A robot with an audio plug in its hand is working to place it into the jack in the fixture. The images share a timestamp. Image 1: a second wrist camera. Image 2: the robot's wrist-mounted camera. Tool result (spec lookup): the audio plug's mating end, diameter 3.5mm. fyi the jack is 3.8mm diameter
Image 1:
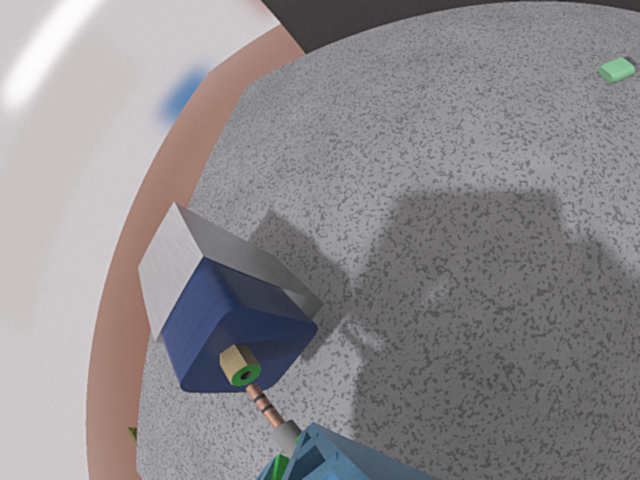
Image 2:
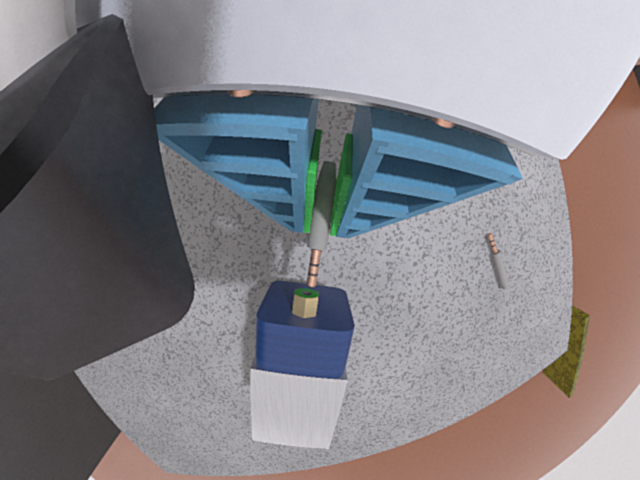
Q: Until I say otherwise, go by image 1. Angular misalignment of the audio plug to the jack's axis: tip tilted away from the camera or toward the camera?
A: toward
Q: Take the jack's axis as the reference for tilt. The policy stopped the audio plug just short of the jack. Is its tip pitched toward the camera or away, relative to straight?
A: Its tip is pitched toward the camera.
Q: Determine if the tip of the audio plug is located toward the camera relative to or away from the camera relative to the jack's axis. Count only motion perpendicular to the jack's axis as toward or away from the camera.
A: away
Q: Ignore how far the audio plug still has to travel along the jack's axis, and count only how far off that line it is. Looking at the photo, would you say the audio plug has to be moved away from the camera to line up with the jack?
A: No
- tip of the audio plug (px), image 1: [250, 385]
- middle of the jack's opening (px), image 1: [246, 375]
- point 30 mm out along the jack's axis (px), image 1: [316, 467]
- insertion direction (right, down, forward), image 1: [-0.62, -0.45, 0.64]
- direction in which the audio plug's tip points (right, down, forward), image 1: [-0.64, -0.49, 0.60]
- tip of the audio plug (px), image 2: [310, 286]
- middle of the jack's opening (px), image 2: [306, 293]
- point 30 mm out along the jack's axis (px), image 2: [317, 209]
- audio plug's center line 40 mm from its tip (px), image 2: [328, 172]
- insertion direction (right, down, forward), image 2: [-0.13, 0.97, 0.19]
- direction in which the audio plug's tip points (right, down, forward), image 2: [-0.15, 0.98, 0.13]
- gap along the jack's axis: 0.003 m
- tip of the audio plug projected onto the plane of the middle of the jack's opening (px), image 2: [310, 293]
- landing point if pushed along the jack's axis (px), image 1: [245, 378]
